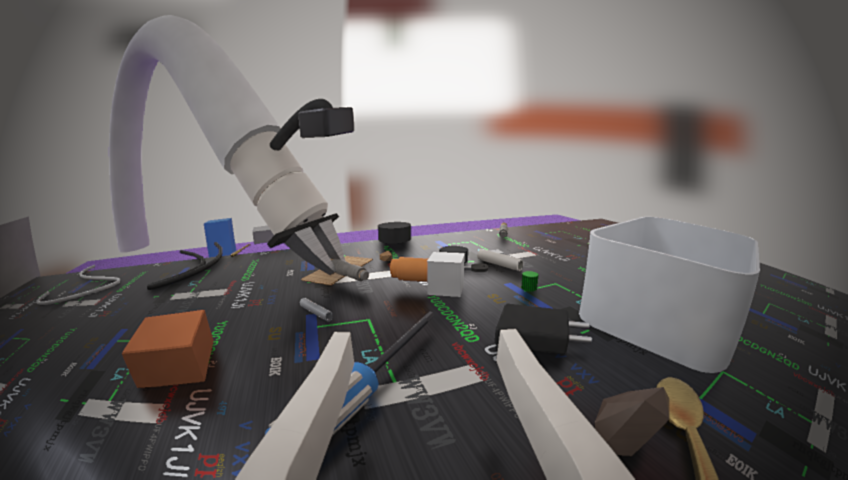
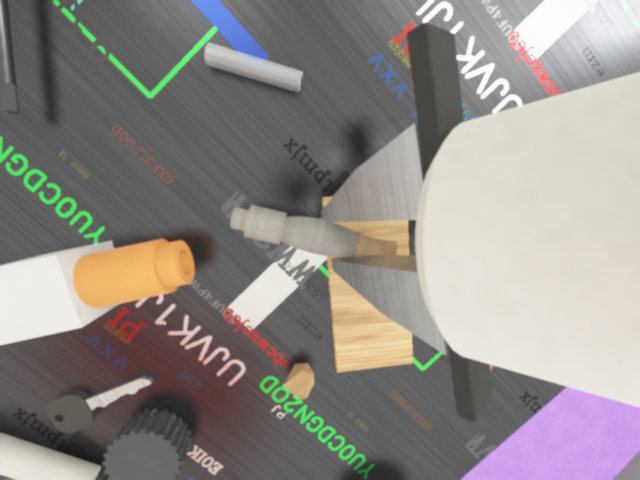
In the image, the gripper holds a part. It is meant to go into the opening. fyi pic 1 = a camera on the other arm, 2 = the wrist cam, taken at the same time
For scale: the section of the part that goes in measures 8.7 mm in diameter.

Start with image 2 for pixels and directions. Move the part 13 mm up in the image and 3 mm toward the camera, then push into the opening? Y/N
No. That move goes the wrong way. Swing the part's rear end 25° up in the image, pivoting on its leading end. Shift the part 13 mm down in the image and 3 mm toward the camera. Then slide it straight in.
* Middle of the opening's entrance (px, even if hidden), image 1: (392, 268)
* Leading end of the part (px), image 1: (366, 275)
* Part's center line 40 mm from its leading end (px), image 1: (339, 266)
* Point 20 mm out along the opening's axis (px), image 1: (372, 266)
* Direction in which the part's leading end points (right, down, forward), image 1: [0.79, 0.15, -0.60]
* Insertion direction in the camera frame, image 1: [0.97, 0.04, -0.23]
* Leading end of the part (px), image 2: (233, 217)
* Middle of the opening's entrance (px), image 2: (185, 261)
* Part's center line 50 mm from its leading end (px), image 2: (353, 244)
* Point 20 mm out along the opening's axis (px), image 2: (235, 251)
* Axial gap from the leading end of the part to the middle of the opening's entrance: 22 mm
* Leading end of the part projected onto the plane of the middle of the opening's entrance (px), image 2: (180, 228)
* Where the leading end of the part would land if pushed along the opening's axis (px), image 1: (388, 277)
